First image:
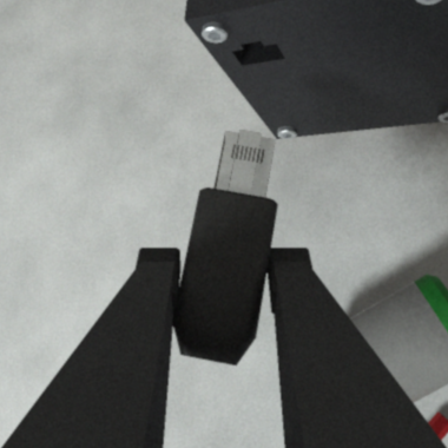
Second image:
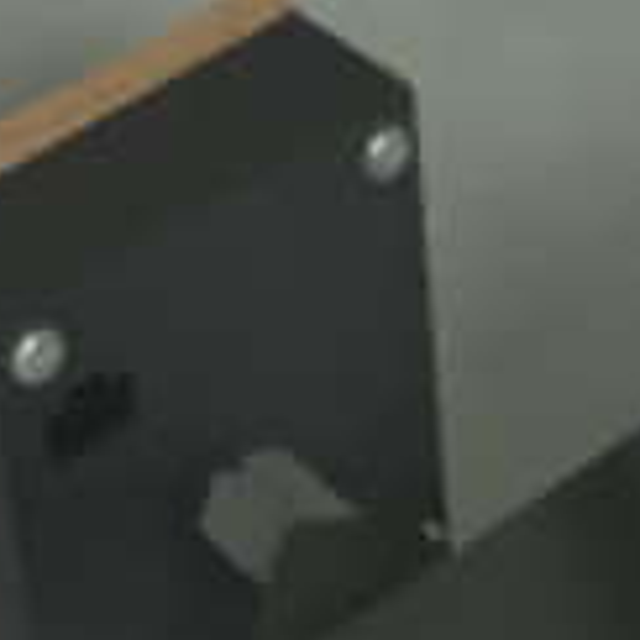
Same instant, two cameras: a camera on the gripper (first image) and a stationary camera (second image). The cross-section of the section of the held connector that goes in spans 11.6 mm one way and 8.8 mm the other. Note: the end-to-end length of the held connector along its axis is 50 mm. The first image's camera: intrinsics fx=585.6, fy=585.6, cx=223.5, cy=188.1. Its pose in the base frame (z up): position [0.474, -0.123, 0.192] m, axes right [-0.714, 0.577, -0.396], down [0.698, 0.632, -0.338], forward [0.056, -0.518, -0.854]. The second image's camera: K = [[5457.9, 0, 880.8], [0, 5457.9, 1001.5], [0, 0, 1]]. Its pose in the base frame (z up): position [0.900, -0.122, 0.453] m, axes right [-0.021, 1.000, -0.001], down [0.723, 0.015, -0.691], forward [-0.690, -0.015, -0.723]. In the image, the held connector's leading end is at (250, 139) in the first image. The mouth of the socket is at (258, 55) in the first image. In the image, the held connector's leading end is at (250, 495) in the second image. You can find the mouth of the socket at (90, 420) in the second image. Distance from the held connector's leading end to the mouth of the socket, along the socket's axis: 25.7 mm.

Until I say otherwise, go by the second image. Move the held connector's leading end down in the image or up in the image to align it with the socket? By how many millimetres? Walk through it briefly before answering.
Tip at (250, 495), socket at (90, 420)
Gap along the axis ≈ 25.7 mm
Pushed straight in, it lands at (94, 383)
Its miss has a component of 32.3 px up in the image
Scale that way ≈ 9.34 px/mm
Offset = 32.3 / 9.34 = 3.5 mm
Answer: Down, 3.5 mm
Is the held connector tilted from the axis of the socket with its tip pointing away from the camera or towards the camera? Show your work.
If it were straight, the held connector would be seen about 52° from end-on
It's seen about 49° from end-on
Its tail end leans 52 - 49 = 3° towards the camera, so its tip points away from the camera
Answer: Away
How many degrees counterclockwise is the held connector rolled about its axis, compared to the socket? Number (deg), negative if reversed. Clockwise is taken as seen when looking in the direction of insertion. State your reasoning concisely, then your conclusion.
Across its tip, its midline runs from (240, 531) to (261, 459)
Matched to the socket, that would run from (254, 527) to (247, 463)
So it's rolled about 23° clockwise
Answer: -23
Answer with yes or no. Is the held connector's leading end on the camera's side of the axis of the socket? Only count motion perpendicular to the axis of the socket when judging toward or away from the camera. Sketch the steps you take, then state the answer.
The second image: tip at (250, 495), socket at (90, 420)
The first image: tip at (250, 139), socket at (258, 55)
Let g be the gap along the axis, d the offset away from the second image's camera, and s the offset downward in the second image
s ≈ -3.5 mm
In the second image it looks 17.9 mm out along the axis: 0.77 g + 0.64 d = 17.9
In the first image it looks -0.6 mm across the axis (right is positive): 0.84 d - 0.55 s = -0.6
Solving: g = 25.7 mm, d = -3.0 mm
Answer: Yes
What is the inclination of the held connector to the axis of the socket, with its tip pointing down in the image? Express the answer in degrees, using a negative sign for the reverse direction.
-5
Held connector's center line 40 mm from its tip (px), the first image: (217, 312)
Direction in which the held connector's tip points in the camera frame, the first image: [0.18, -0.94, 0.29]
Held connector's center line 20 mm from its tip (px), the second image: (359, 595)
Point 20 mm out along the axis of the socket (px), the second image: (210, 507)
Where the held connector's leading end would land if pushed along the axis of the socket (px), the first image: (256, 44)
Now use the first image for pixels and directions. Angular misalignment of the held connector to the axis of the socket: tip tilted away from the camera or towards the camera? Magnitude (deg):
Towards, 2°
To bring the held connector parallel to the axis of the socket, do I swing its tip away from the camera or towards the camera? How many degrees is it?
Away, 2°
